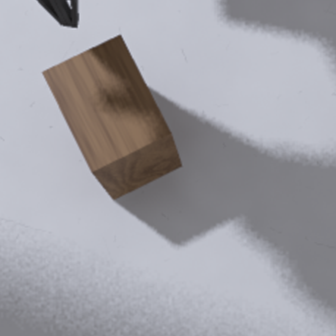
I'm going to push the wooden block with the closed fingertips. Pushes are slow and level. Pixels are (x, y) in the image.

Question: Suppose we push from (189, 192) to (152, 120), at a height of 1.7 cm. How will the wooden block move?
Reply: It slides, and turns counterclockwise by about 25° (seen from above).
